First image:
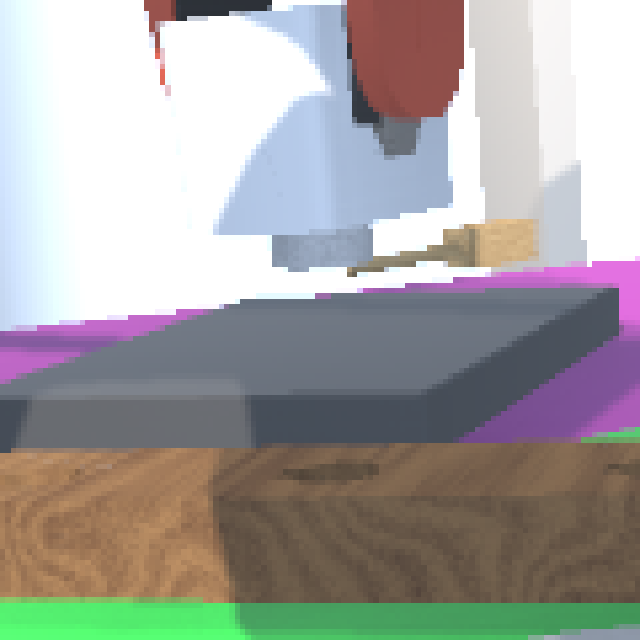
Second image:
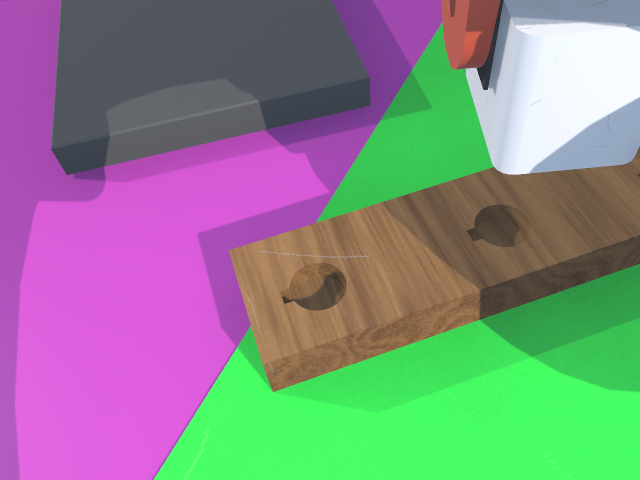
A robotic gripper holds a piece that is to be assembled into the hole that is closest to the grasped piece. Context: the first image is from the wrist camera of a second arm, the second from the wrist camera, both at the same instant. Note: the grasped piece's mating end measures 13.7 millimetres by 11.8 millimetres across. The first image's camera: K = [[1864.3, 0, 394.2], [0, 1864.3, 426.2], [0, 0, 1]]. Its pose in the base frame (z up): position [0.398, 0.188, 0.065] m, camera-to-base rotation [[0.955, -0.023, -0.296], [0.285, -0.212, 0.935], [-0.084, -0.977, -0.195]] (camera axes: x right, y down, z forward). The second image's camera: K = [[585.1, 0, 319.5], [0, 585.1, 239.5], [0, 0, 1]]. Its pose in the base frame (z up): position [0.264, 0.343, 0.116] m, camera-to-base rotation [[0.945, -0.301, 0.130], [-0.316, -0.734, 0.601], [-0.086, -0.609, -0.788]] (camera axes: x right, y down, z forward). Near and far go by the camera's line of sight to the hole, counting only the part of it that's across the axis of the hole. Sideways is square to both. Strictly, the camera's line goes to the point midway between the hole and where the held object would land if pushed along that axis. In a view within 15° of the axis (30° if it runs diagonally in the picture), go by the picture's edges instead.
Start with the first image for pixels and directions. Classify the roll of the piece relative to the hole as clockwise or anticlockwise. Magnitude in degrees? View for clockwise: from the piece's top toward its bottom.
16.8 deg clockwise

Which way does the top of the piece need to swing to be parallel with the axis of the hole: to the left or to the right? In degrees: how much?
0.8 deg right

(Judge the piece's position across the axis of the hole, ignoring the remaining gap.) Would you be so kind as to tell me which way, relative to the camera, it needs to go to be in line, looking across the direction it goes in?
Away from the camera

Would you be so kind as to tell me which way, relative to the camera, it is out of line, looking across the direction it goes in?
Toward the camera

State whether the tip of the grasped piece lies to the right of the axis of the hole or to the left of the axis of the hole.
Right

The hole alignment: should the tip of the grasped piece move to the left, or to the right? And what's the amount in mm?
1.4 mm left
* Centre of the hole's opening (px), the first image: (336, 472)
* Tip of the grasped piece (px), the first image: (328, 264)
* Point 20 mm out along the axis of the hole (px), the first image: (322, 319)
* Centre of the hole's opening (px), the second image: (502, 225)
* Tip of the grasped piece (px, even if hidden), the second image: (537, 133)
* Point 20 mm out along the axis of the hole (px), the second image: (519, 159)
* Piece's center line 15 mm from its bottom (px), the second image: (554, 63)
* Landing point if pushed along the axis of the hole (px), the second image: (511, 225)
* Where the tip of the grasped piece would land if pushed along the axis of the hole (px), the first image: (347, 473)
